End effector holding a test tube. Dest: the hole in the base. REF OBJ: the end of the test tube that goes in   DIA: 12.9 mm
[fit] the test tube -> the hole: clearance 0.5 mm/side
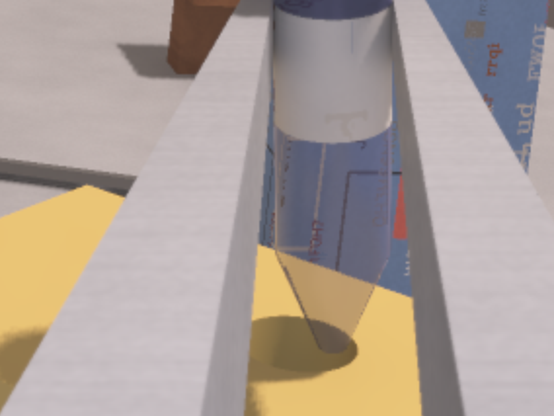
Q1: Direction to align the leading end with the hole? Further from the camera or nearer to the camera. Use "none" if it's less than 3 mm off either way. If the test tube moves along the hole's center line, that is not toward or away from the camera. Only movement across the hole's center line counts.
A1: none

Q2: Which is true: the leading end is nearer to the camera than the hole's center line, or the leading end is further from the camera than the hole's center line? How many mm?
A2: 0 mm

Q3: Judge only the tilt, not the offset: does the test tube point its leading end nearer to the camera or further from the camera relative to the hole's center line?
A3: Further

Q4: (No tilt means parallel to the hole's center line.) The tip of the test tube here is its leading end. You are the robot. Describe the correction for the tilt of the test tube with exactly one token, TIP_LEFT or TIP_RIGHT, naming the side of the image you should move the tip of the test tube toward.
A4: TIP_LEFT

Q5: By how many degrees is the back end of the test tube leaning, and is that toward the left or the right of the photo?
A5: 7°, toward the left.

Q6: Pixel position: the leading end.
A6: (332, 345)

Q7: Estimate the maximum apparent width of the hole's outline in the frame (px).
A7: 122 px

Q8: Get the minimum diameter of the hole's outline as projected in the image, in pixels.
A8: 54 px

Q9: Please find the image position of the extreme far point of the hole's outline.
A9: (301, 317)

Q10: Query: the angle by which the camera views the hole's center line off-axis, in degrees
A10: 65°

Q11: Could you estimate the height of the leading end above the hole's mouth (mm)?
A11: 0 mm

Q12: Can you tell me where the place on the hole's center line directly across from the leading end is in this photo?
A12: (298, 339)

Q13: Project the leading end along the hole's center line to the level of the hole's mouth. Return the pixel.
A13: (332, 349)
